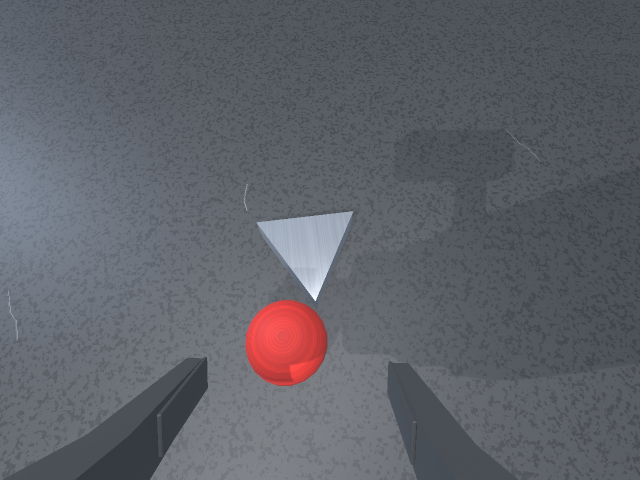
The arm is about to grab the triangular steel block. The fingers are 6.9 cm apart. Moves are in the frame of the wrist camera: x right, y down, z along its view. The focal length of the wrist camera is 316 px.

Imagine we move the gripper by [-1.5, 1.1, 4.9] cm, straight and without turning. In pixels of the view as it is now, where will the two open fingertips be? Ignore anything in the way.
[212, 355] and [340, 358]

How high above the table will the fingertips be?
1.0 cm

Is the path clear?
Yes.

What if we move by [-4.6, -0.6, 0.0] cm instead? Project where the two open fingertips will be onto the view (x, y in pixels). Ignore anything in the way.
[87, 356] and [265, 360]
